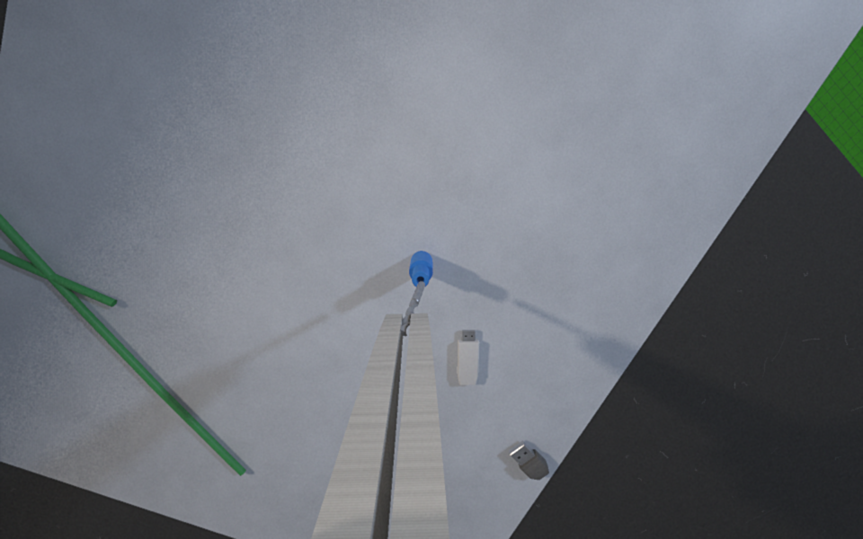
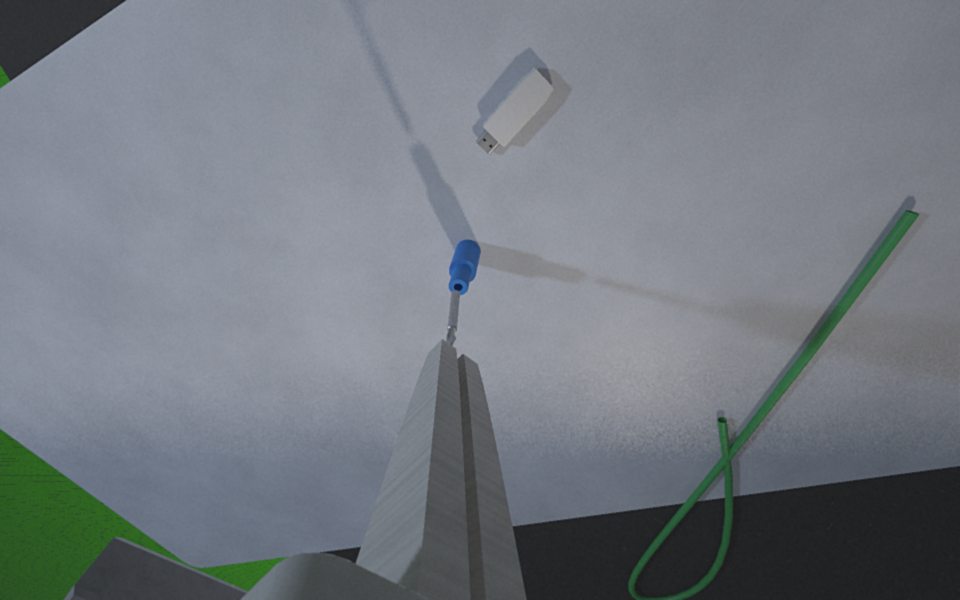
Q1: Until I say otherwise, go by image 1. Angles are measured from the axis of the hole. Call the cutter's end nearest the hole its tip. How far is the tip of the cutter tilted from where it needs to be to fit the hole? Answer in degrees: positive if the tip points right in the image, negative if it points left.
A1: +6°
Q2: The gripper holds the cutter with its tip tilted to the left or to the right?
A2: The tip is tilted to the right.
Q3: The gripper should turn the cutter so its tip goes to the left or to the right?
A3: So the tip goes to the left.
